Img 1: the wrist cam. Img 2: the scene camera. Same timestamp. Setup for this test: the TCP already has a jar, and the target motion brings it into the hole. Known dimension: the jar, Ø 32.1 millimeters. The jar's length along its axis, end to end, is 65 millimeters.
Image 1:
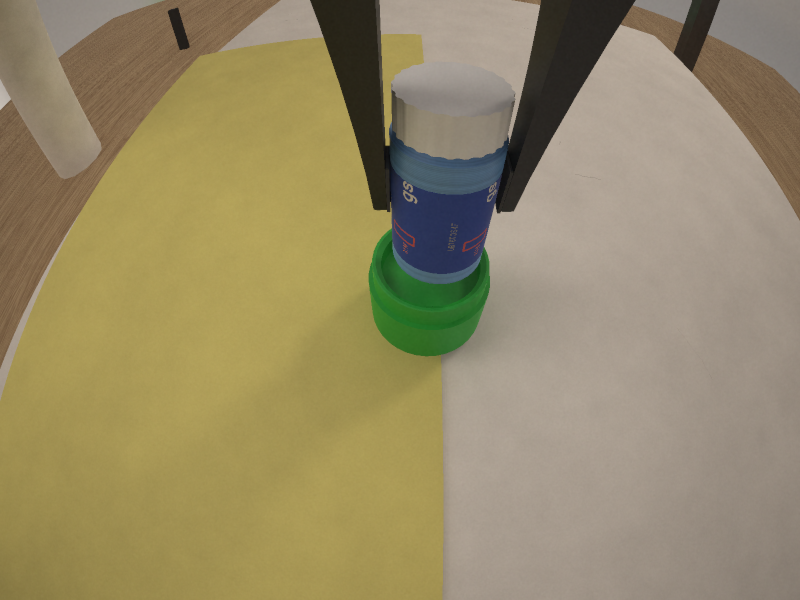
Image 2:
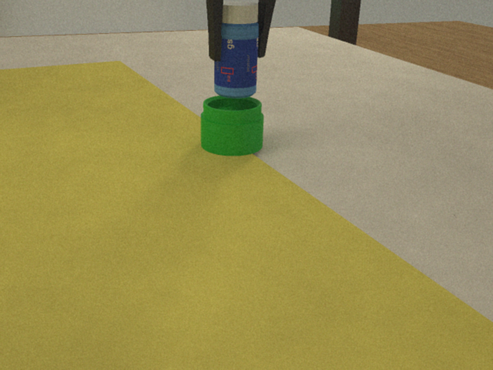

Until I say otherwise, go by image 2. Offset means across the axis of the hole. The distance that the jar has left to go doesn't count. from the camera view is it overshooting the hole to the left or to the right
to the right
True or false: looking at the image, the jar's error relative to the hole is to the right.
True
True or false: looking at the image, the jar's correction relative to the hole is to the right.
False
